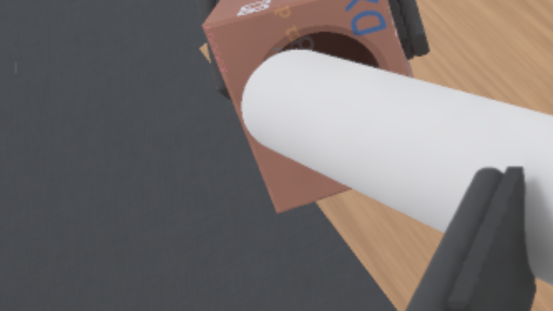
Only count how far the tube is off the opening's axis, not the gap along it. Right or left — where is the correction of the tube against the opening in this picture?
Right
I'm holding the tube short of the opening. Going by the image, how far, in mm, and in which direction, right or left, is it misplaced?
6.1 mm, left
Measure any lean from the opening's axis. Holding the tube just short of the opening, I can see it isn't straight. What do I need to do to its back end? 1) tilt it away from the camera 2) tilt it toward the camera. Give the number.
1
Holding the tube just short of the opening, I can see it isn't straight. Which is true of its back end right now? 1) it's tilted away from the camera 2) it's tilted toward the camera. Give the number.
2
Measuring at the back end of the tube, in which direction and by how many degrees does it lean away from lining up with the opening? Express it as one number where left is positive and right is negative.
-26.0°
